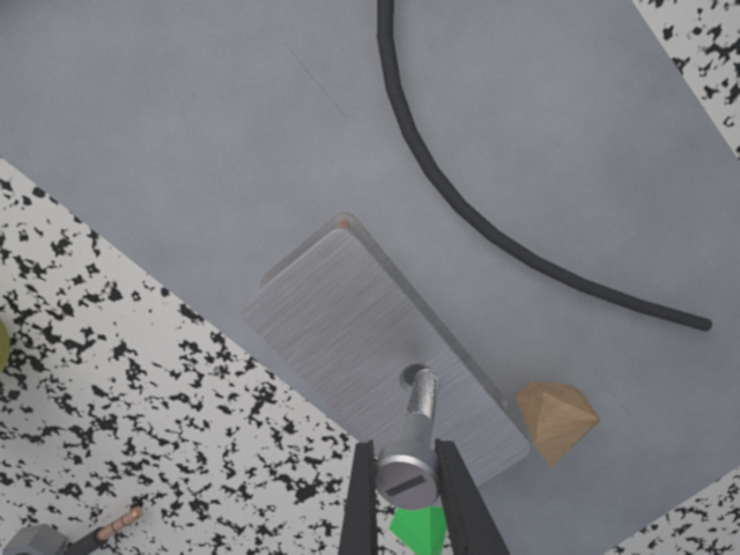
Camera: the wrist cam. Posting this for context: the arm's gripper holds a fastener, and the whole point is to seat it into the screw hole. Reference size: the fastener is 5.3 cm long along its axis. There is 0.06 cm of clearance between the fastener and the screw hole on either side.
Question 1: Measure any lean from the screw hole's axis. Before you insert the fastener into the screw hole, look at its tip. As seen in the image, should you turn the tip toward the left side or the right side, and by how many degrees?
The left side, 15.2 degrees
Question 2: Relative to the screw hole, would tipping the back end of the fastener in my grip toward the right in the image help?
Yes
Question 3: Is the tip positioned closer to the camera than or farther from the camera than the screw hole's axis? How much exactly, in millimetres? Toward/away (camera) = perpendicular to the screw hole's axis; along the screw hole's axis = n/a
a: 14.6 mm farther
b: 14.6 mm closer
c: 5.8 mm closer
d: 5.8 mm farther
c
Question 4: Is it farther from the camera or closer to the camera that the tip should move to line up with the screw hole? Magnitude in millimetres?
5.8 mm farther
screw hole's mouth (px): (417, 379)
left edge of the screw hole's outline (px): (404, 382)
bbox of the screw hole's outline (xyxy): [403, 367, 430, 390]
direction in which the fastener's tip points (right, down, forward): [0.24, -0.33, 0.91]
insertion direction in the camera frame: [-0.02, -0.32, 0.95]
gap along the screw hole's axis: 10.8 mm
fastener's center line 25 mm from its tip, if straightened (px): (439, 421)
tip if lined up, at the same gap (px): (420, 394)
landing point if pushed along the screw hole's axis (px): (423, 365)
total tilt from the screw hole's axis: 15.5 deg
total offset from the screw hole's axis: 7.1 mm
